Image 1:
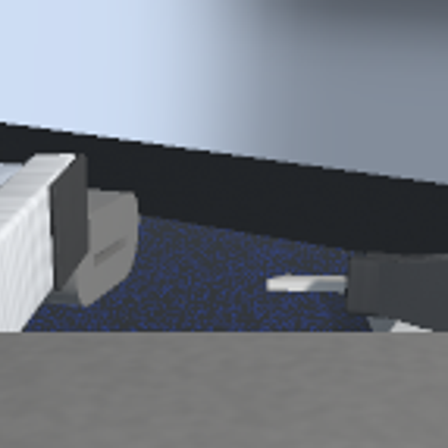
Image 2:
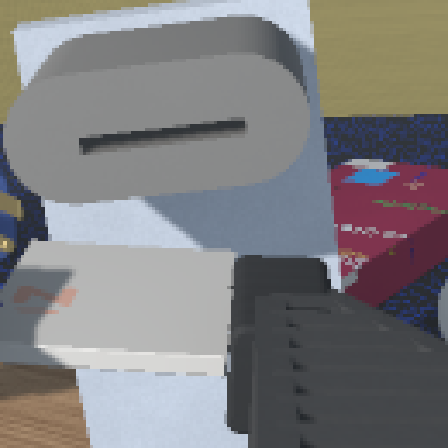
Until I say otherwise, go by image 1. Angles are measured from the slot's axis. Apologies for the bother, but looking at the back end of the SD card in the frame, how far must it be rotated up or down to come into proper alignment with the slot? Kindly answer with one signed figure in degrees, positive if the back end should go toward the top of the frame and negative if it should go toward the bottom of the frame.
-4°
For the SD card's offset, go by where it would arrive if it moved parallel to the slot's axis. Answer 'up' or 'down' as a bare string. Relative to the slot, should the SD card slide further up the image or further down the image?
up
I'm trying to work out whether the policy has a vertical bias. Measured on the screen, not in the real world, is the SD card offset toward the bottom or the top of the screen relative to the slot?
Bottom
